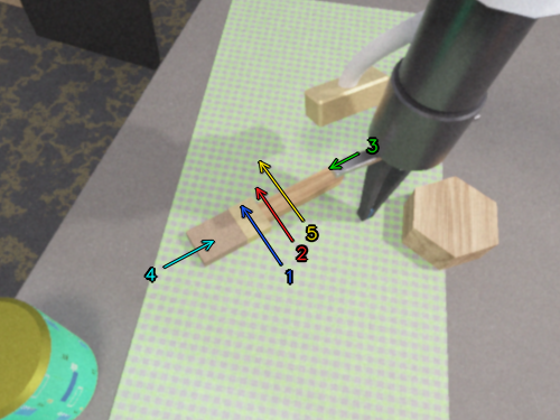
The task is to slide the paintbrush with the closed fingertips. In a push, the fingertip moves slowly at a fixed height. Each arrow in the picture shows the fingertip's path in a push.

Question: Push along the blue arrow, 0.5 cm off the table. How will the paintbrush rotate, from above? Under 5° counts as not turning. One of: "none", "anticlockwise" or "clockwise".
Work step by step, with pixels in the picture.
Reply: The push goes from (281, 264) to (242, 206).
In the picture, it goes mostly up.
The center of mass is at (261, 214).
The push's line passes left of the center of mass.
Pushing up, left of the center of mass, turns it clockwise.
Answer: clockwise
